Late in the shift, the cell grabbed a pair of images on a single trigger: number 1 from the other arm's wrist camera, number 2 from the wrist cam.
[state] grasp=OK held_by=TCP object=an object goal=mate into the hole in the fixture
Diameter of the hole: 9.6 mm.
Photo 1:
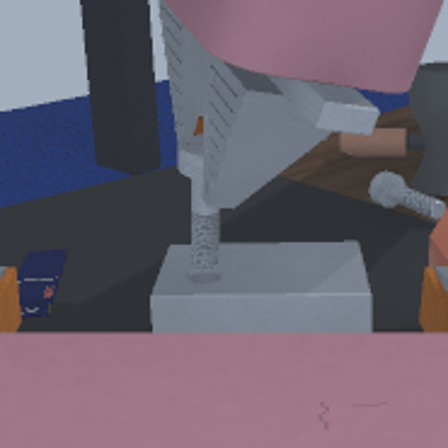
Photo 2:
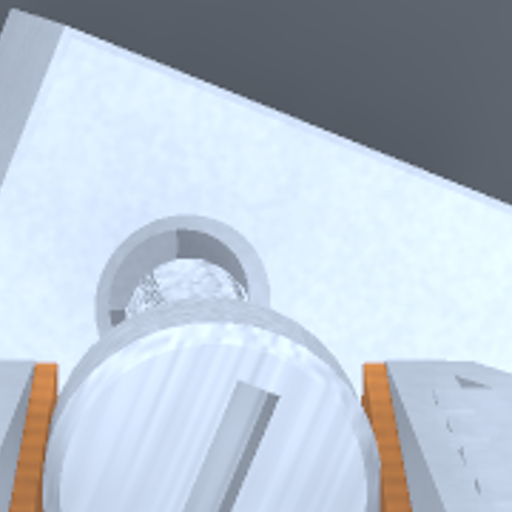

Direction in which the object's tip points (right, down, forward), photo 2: [-0.04, -0.12, 0.99]
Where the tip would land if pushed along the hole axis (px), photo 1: (205, 275)

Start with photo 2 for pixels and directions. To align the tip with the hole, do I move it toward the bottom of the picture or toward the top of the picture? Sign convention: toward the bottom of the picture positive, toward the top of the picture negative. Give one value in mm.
0.0
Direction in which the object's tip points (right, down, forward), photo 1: [-0.02, 0.88, 0.47]
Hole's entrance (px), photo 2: (183, 304)

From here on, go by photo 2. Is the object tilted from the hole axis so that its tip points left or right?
Right
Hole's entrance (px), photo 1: (205, 275)
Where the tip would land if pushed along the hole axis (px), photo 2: (173, 305)
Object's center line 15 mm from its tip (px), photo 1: (205, 218)
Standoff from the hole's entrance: 4.0 mm
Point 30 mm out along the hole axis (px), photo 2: (322, 419)
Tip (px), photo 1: (205, 263)
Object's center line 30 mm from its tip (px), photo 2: (206, 446)
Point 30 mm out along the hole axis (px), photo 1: (199, 176)
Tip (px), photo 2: (188, 317)

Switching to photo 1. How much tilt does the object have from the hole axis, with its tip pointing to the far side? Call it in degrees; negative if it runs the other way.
+12

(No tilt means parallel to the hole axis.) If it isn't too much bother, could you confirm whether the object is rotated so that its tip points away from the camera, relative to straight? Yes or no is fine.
Yes
